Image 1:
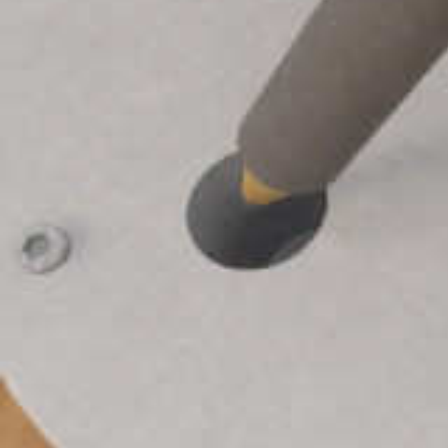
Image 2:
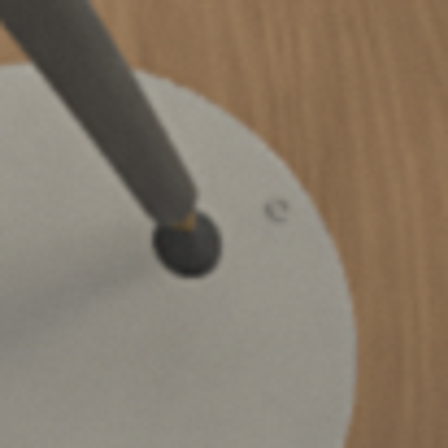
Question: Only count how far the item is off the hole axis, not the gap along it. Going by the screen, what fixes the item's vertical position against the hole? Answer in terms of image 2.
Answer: Bring it lower

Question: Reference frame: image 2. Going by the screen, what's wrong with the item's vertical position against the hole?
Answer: It's high

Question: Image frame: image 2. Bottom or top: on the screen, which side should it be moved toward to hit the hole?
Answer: bottom

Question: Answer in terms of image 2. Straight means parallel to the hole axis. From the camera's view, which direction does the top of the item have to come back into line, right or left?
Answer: Right

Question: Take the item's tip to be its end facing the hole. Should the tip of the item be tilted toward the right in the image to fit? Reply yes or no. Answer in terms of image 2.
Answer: no
